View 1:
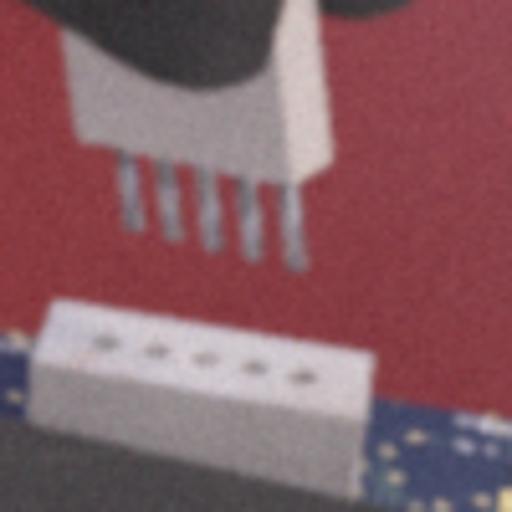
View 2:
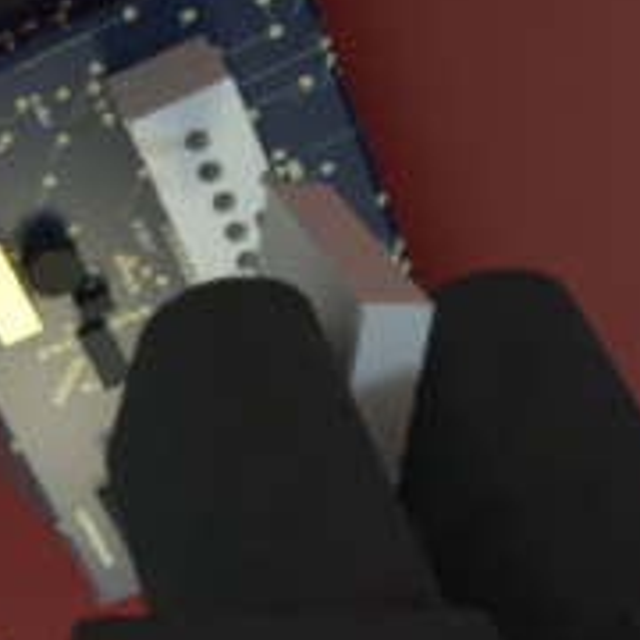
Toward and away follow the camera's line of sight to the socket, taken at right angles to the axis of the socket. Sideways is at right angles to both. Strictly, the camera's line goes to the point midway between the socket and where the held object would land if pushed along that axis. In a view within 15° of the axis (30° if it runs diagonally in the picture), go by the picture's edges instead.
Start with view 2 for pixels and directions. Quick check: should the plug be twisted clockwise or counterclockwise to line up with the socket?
counterclockwise

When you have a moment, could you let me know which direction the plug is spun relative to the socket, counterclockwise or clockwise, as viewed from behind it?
Clockwise

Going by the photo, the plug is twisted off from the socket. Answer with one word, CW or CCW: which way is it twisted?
CW

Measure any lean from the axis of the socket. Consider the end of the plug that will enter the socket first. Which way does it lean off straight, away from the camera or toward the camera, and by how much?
Away from the camera, 12°

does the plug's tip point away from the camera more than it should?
yes
